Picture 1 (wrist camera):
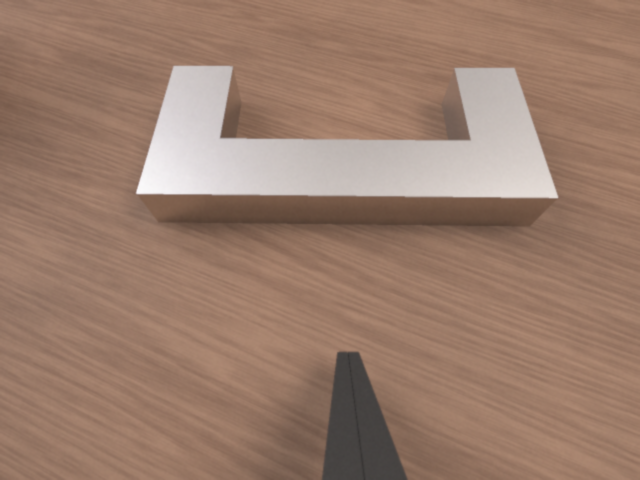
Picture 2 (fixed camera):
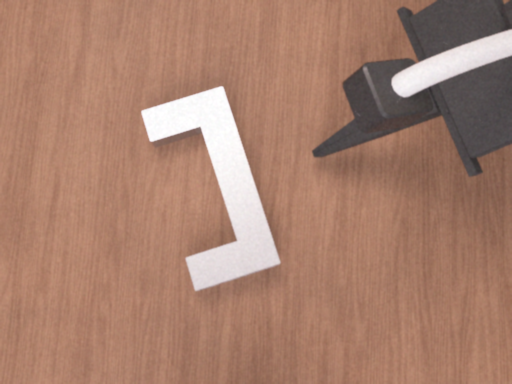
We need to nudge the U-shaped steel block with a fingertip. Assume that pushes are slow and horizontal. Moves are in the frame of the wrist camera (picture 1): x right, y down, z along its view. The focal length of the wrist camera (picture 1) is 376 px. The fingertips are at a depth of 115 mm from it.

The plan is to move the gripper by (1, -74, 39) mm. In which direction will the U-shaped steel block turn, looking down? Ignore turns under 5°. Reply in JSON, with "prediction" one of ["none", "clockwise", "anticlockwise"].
{"prediction": "none"}

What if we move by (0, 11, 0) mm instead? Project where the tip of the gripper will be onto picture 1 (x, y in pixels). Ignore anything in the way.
(347, 399)

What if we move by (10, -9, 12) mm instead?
(374, 323)
